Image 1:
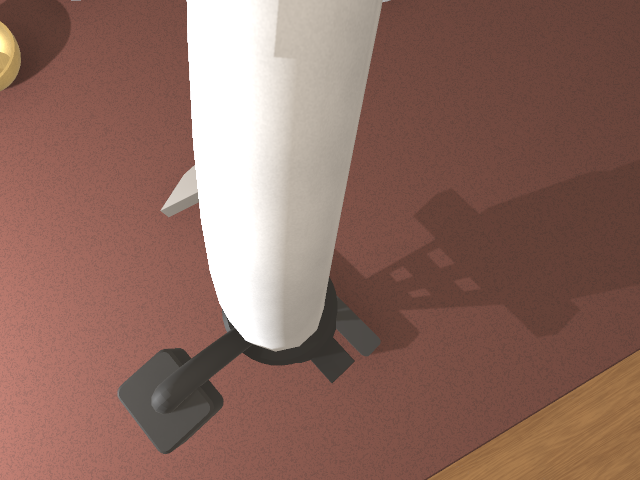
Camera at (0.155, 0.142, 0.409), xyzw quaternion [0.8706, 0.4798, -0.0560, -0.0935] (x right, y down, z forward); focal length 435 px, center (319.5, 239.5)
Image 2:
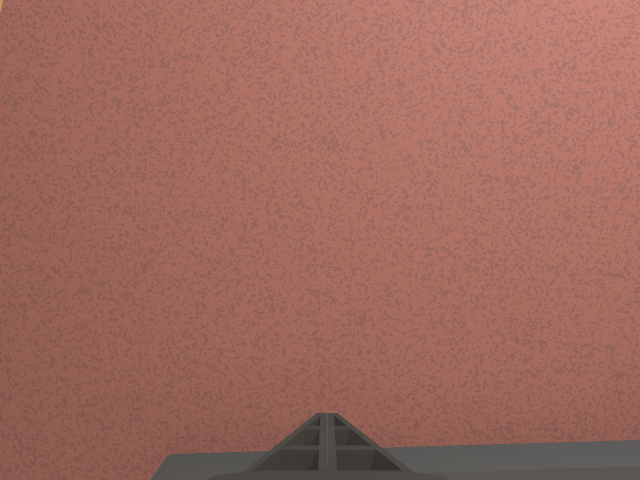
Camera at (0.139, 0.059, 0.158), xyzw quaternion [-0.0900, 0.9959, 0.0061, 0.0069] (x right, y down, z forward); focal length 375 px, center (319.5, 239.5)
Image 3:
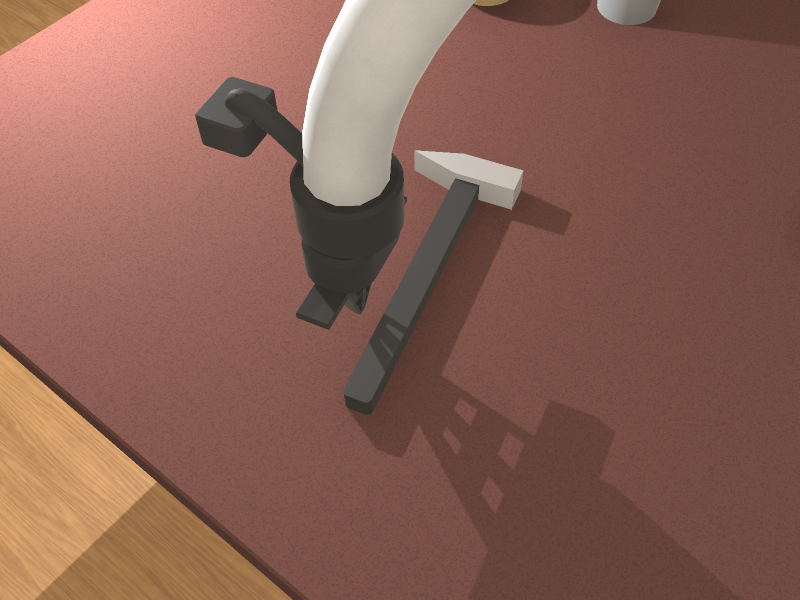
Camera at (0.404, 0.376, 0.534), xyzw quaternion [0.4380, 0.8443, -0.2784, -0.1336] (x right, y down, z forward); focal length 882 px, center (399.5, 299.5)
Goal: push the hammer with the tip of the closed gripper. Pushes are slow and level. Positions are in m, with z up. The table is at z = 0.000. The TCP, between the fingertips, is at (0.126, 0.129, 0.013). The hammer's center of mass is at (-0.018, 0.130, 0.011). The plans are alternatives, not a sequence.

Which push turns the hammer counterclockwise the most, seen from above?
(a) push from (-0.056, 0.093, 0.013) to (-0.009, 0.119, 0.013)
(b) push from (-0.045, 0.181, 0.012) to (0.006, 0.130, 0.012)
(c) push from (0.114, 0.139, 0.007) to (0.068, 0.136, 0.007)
(a)

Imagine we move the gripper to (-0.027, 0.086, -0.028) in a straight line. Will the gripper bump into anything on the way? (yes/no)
yes

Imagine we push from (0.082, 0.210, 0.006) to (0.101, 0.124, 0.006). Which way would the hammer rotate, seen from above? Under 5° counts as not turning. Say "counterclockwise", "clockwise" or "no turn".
clockwise
